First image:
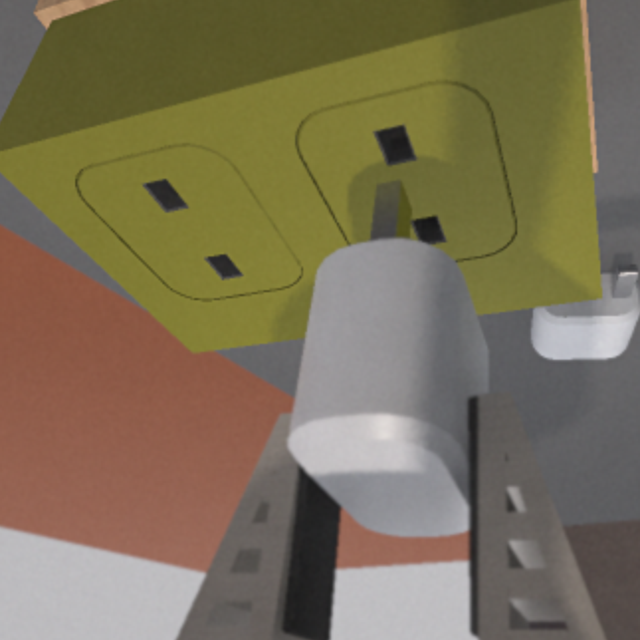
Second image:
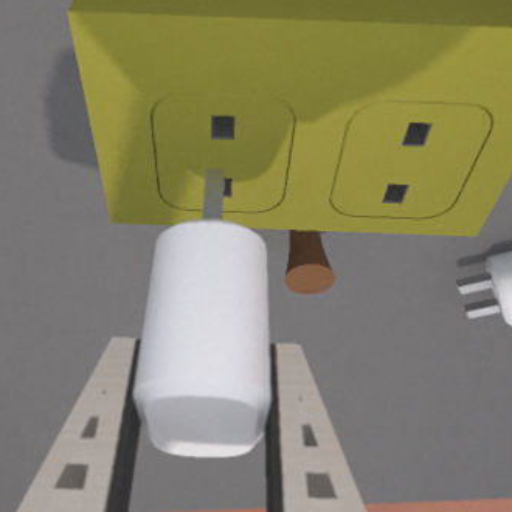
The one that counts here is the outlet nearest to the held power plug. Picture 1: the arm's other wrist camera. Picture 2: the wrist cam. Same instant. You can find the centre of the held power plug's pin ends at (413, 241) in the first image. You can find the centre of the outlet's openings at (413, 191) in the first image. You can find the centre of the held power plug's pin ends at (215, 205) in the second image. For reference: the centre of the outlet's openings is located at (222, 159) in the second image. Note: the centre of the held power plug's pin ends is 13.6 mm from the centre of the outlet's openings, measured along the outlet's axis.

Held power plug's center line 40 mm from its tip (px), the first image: (398, 450)
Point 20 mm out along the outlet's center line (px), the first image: (408, 277)
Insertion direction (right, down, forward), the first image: [0.06, -0.87, 0.49]
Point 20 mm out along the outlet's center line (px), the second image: (218, 224)
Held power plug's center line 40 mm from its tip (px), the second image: (204, 387)
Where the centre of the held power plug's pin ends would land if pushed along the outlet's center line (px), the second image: (217, 163)
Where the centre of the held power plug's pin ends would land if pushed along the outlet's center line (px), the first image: (416, 184)
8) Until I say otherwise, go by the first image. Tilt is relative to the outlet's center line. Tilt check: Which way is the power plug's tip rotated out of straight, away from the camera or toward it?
The tip is rotated 2° away from the camera.
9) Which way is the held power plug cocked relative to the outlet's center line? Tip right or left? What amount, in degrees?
Right, 1°
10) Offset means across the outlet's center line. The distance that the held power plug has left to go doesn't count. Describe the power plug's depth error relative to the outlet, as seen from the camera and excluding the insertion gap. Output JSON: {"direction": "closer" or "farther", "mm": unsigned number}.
{"direction": "closer", "mm": 1.8}
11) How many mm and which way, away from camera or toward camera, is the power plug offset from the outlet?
1.8 mm toward the camera.
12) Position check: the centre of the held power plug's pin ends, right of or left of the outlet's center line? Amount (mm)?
Right, 0.6 mm
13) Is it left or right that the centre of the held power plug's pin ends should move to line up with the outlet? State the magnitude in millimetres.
Left, 0.6 mm
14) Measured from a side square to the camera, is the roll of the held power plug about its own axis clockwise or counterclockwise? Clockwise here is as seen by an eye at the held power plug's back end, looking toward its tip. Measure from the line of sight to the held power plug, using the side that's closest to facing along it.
Counterclockwise
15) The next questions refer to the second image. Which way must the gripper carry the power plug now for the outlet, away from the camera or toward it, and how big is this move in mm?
Toward the camera, 1.6 mm.
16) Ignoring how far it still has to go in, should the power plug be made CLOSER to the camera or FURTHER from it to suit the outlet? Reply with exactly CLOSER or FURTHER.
CLOSER
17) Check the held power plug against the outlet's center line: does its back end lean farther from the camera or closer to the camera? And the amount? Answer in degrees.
Farther, 2°
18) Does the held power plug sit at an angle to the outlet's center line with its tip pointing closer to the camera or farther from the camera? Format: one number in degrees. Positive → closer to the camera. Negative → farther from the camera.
2
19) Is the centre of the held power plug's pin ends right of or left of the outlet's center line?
Left
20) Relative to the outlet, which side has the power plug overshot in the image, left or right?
Left
